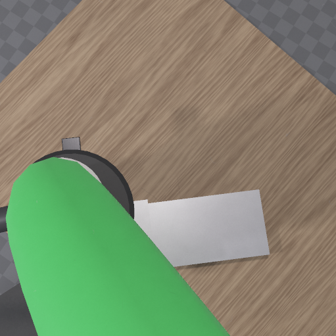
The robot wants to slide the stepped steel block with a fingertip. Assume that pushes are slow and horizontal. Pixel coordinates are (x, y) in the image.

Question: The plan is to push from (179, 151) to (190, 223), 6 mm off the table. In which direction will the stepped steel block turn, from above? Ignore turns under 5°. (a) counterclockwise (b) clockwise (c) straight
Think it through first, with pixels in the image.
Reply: In the image, it goes mostly down.
The center of mass is at (164, 234).
The push's line passes right of the center of mass.
Pushing down, right of the center of mass, turns it clockwise.
Answer: b
